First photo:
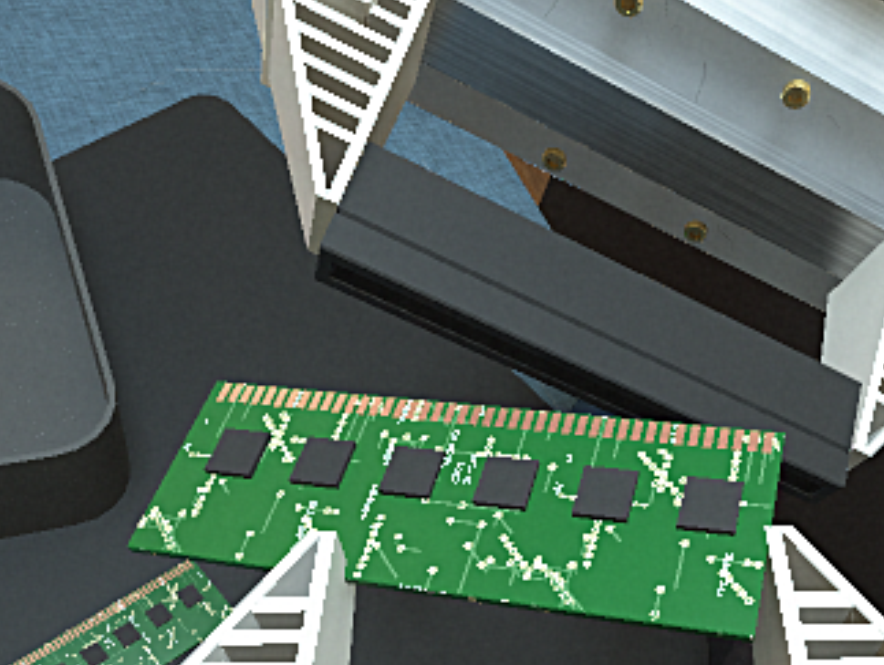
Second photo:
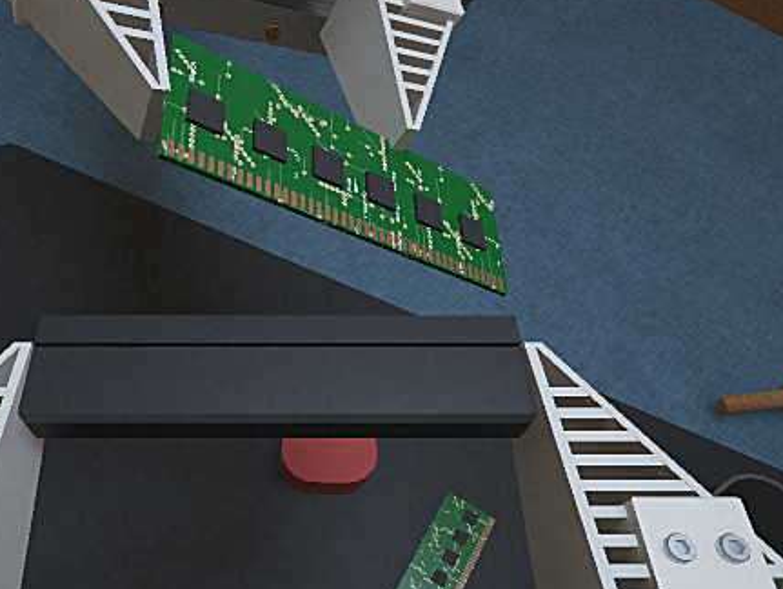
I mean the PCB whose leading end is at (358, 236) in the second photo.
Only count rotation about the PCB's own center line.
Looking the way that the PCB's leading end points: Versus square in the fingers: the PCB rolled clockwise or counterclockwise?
counterclockwise

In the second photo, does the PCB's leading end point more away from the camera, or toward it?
toward

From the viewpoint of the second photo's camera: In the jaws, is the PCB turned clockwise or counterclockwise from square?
clockwise

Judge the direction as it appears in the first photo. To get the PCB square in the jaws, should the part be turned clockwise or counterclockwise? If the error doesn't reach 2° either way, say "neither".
clockwise
